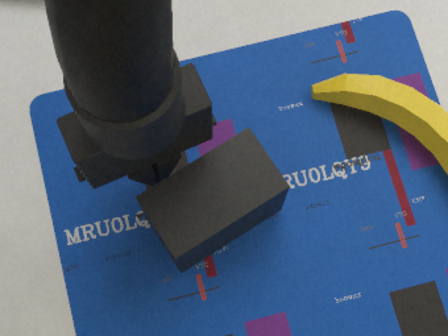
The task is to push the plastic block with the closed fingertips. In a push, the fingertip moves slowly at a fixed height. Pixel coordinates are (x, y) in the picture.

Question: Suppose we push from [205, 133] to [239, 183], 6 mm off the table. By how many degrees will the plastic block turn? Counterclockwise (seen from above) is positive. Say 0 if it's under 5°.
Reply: -27
